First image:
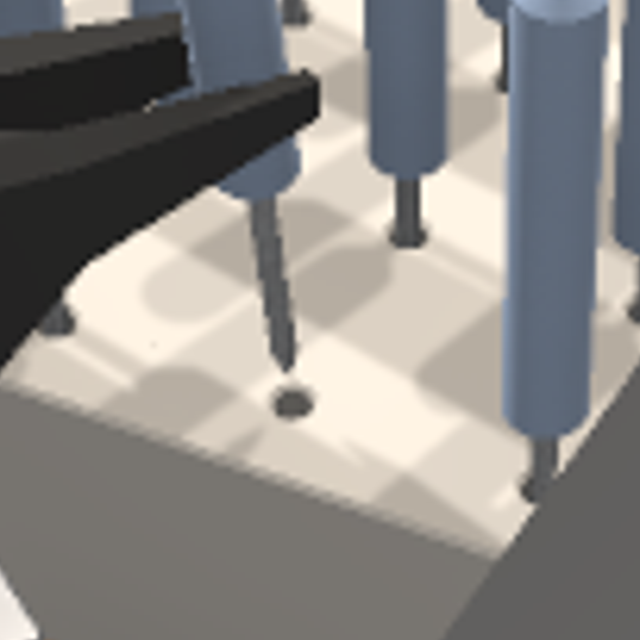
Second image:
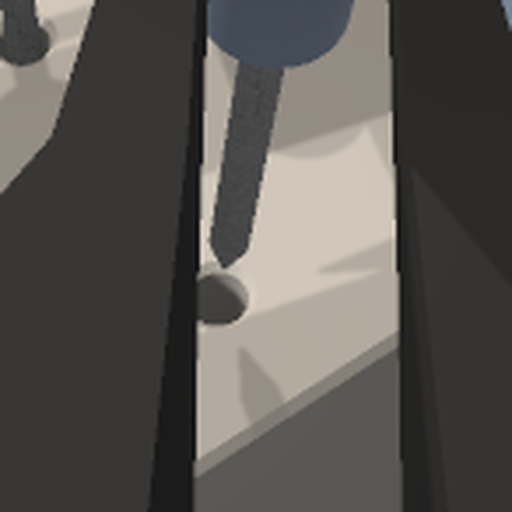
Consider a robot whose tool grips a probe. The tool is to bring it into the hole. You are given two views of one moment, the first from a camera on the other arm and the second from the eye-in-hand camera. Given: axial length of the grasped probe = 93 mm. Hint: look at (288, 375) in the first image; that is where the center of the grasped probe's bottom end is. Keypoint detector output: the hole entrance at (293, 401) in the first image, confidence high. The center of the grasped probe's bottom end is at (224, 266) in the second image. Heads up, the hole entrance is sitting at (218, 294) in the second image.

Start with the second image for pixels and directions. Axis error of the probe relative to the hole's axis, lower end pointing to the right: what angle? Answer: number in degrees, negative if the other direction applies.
-6
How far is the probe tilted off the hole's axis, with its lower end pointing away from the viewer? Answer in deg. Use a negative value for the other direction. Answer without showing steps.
7
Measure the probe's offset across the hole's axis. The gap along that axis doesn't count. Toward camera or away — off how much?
0.8 mm toward the camera.
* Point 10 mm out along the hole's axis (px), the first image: (290, 336)
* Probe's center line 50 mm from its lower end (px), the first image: (240, 70)
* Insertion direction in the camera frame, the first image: [0.01, 0.71, 0.70]
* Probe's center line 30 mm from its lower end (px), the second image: (263, 52)
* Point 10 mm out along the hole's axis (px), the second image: (214, 219)
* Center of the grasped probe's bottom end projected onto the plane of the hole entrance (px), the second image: (226, 303)
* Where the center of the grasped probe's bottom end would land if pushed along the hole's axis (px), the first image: (289, 407)
